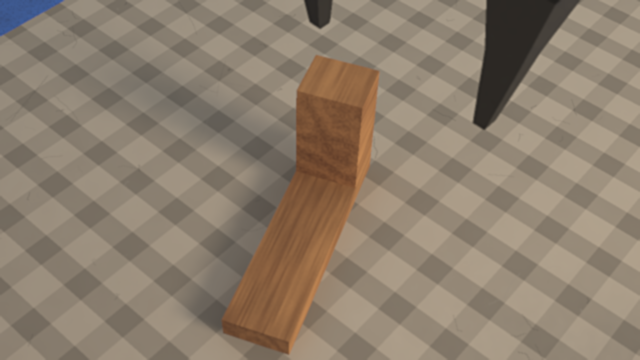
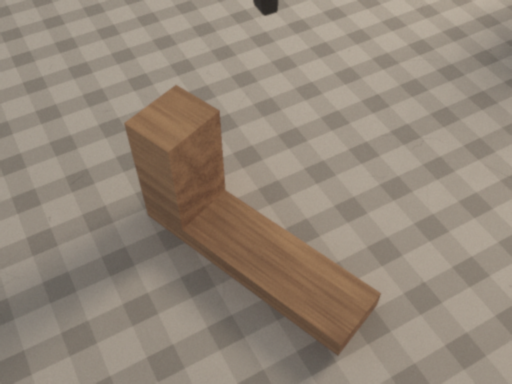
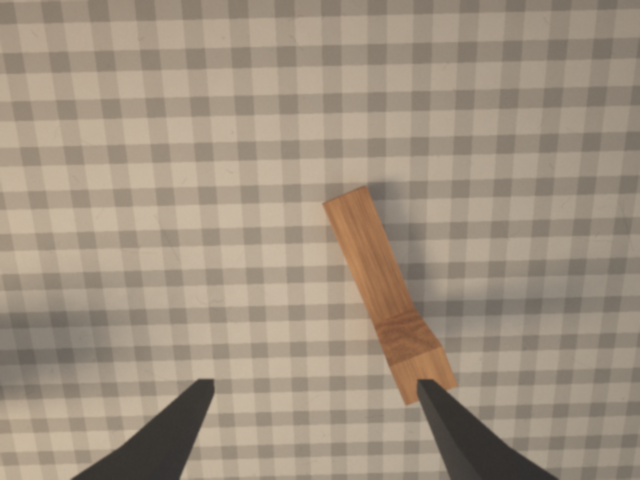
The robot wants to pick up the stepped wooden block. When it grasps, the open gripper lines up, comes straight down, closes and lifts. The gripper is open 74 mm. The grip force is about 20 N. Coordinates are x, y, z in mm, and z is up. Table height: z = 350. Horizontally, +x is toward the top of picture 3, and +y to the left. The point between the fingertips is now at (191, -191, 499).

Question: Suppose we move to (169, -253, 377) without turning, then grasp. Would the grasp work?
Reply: No

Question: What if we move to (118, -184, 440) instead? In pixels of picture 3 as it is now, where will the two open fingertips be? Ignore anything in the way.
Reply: (239, 438) and (369, 438)

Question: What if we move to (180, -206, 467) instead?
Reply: (268, 363) and (428, 364)
